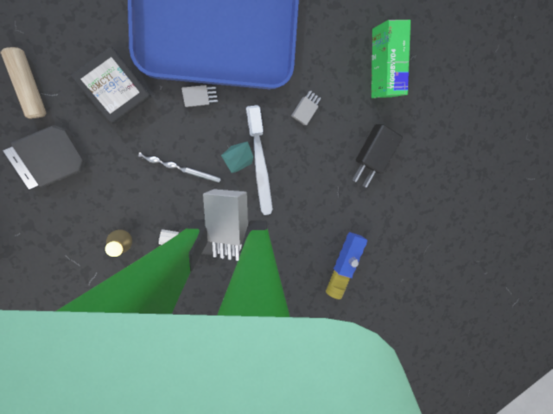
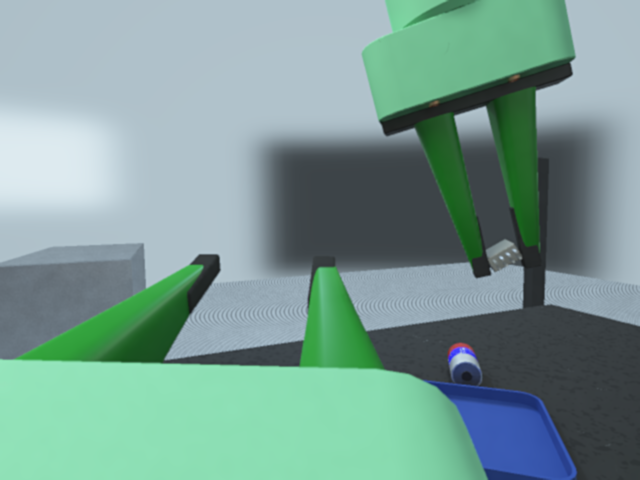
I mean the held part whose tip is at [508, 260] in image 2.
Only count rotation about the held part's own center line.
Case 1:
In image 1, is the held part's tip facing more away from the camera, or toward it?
away
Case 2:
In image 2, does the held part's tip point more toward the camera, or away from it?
toward
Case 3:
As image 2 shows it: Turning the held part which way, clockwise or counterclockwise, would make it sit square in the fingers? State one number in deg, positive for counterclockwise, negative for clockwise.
-18
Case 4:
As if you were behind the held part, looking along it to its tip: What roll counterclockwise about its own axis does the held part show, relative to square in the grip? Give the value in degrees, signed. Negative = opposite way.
-18
